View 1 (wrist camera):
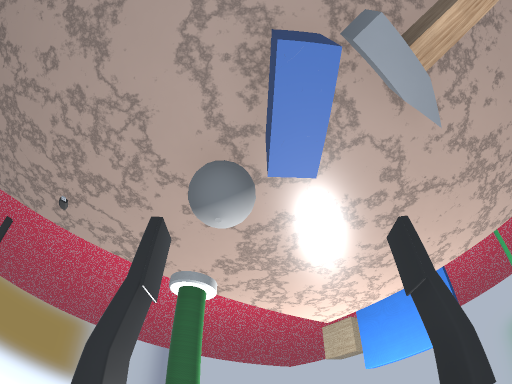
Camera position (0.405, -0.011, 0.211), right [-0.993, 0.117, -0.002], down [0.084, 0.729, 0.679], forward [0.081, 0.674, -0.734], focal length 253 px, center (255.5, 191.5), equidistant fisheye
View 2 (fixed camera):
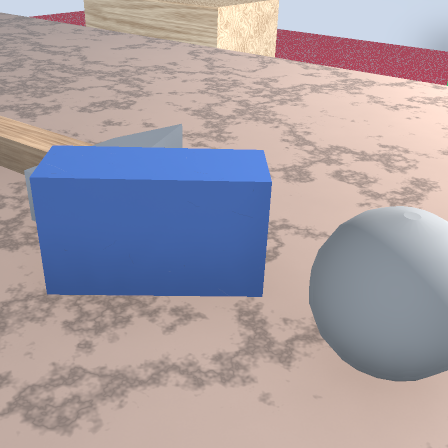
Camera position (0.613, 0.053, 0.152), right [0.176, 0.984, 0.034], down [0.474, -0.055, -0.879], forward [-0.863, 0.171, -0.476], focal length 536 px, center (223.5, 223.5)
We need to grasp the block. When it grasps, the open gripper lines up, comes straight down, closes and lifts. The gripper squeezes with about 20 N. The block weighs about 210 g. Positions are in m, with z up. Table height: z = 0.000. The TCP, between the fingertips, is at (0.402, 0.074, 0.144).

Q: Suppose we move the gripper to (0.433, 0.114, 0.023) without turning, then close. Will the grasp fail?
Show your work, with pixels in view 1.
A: Open fingertips: (185, 154) and (298, 154)
Their height above the table: 0.023 m
Way in: a finger hits the block at (305, 177).
Answer: Yes
